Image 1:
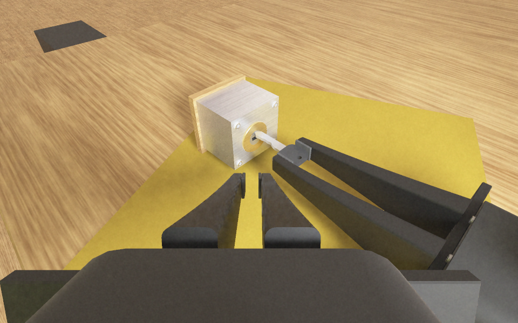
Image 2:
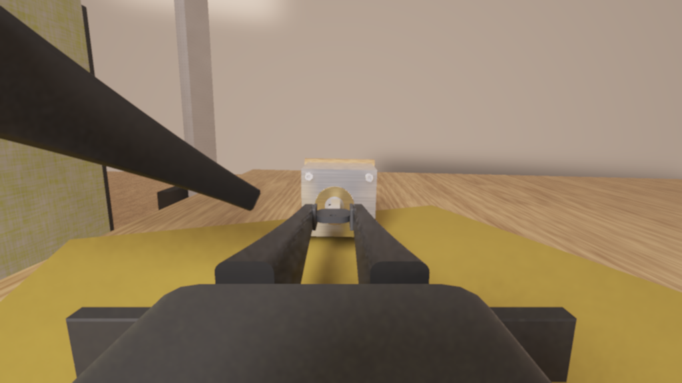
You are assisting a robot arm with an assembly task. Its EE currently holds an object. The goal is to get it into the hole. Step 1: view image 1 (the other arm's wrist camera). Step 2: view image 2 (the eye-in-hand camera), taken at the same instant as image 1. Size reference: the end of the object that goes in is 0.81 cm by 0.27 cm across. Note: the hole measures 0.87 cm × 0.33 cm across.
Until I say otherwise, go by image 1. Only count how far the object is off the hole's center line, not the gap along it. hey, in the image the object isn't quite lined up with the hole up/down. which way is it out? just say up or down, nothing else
up
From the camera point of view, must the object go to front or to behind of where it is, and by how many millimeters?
To behind, 3.4 mm
